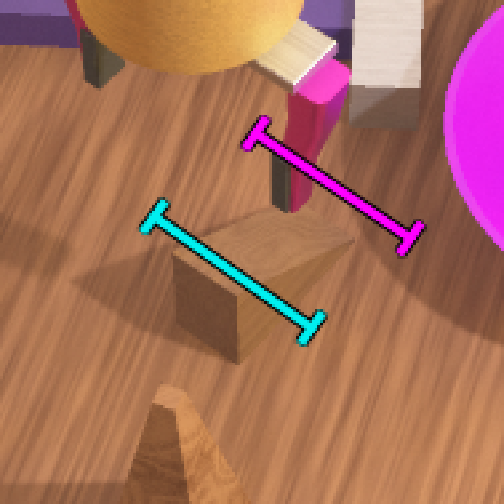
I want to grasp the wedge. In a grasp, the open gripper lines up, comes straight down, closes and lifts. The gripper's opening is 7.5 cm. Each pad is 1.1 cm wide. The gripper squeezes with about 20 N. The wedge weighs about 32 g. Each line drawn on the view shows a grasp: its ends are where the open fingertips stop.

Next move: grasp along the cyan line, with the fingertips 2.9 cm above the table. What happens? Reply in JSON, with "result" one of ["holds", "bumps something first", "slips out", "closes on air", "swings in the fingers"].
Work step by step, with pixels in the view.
Open fingertips: (154, 216) and (311, 327)
Way in: clear.
The fingers overlap it by 1.2 cm from their tips.
Width at the pads: 2.9 cm
Once gripped, the pads press on it head-on.
Weight: about 32 g
Center of mass: (249, 276), 0.9 cm horizontally from the middle of where it's gripped
The pads can hold that.
Answer: {"result": "holds"}
